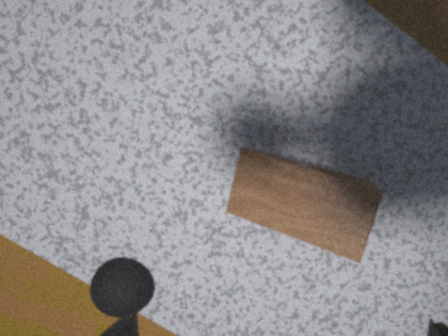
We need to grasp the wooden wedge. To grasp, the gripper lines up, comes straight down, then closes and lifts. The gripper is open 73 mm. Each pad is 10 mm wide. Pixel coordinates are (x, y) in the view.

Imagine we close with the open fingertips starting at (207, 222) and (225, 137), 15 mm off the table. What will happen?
The fingers miss it, and close on air.
